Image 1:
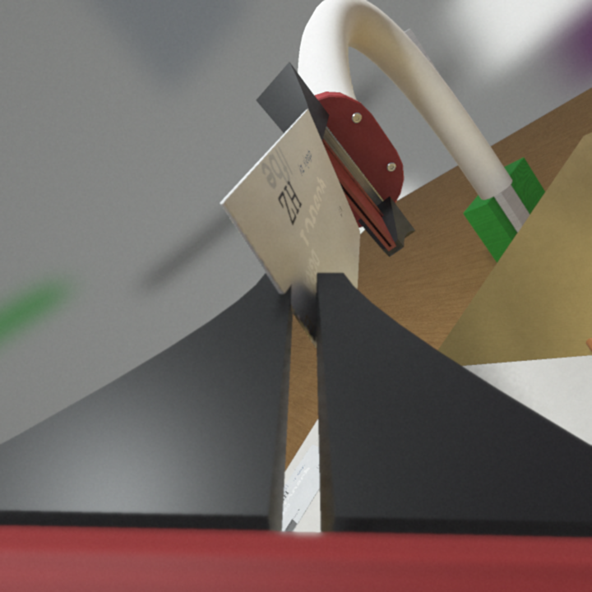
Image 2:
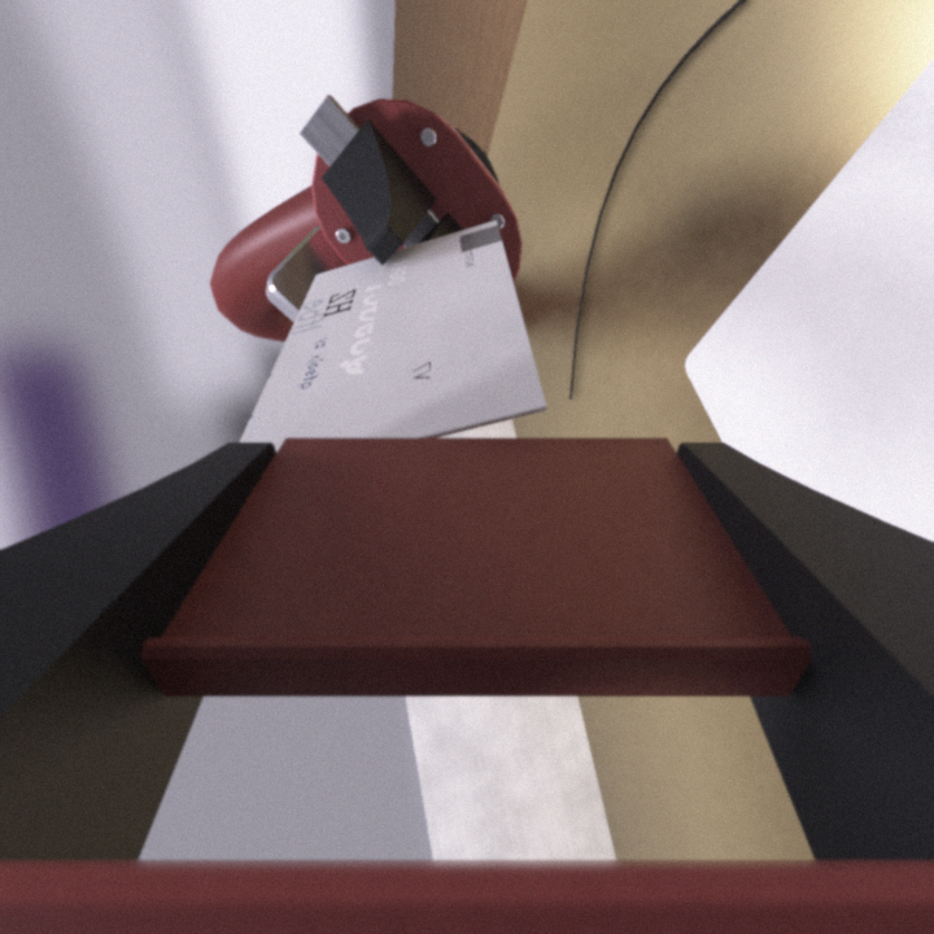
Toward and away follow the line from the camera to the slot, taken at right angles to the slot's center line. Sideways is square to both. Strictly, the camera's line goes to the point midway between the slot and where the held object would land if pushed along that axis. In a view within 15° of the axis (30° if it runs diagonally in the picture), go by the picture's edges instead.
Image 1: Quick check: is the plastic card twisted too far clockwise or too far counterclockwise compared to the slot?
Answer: clockwise
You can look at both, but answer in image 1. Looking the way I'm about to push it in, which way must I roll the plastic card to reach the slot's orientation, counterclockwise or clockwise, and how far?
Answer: Counterclockwise, 15°.
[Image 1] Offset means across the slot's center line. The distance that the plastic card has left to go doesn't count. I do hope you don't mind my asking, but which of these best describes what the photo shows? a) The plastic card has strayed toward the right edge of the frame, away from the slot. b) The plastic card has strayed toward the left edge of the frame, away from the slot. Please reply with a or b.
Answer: b
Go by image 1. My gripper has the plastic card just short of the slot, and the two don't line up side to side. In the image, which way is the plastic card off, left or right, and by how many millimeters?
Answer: Left, 4.5 mm
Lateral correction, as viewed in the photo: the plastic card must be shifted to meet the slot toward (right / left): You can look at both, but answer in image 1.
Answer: Right
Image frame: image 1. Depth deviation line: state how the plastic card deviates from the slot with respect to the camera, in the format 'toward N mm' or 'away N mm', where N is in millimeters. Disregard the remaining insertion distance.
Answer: toward 15.0 mm
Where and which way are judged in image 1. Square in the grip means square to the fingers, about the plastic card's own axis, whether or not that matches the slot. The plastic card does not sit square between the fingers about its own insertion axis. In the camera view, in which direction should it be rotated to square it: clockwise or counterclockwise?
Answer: Clockwise
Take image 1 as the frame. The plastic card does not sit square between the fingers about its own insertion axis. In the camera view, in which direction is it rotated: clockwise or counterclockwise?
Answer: Counterclockwise
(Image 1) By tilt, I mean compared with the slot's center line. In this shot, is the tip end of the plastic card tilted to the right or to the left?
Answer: It's tilted to the right.
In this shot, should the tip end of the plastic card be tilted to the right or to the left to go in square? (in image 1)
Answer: It should be tilted to the left.
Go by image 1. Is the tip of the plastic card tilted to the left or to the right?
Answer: The tip is tilted to the right.
